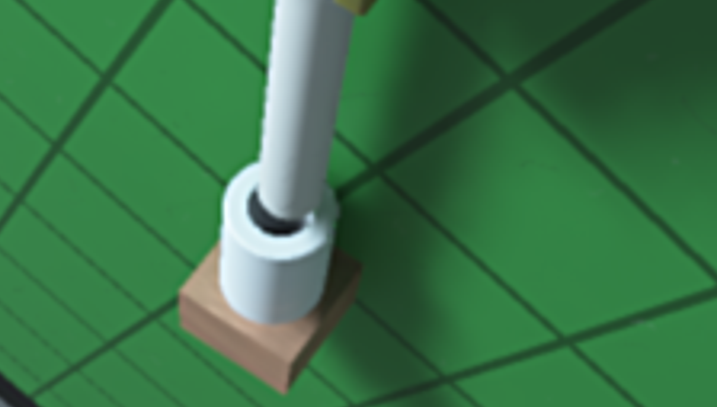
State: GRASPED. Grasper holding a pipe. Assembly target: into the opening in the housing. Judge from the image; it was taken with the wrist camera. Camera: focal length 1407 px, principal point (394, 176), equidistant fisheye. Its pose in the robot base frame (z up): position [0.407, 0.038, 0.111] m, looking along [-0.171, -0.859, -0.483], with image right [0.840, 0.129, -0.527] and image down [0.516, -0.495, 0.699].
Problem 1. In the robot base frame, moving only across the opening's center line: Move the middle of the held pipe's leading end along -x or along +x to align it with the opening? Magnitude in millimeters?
-x, 1 mm
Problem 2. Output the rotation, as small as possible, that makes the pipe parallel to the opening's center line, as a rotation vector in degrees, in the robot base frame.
[0, 0, 0]
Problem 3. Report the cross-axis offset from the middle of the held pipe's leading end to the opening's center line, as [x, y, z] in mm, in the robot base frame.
[-1.4, 0.0, 0.0]
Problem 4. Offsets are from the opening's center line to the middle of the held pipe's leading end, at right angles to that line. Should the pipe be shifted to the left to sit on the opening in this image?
Yes
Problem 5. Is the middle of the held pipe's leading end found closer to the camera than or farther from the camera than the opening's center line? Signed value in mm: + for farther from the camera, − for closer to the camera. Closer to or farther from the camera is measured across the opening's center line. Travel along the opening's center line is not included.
-1
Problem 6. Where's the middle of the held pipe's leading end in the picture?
(290, 190)
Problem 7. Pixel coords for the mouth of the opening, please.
(281, 207)
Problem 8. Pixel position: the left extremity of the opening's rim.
(248, 203)
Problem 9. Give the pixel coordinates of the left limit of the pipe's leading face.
(258, 186)
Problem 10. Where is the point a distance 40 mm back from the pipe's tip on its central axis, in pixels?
(310, 49)
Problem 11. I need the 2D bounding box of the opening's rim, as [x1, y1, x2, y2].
[248, 178, 313, 236]
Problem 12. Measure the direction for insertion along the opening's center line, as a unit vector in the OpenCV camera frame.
[-0.13, 0.50, 0.86]
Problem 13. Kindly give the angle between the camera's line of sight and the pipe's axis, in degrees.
29°
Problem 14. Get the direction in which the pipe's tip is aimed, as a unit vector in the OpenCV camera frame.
[-0.13, 0.50, 0.86]
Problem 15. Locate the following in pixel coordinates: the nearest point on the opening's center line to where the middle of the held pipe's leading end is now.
(283, 186)
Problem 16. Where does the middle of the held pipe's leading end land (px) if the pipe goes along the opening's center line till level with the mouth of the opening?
(287, 211)
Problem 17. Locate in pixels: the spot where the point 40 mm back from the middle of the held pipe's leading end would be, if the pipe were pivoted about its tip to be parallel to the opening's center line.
(310, 49)
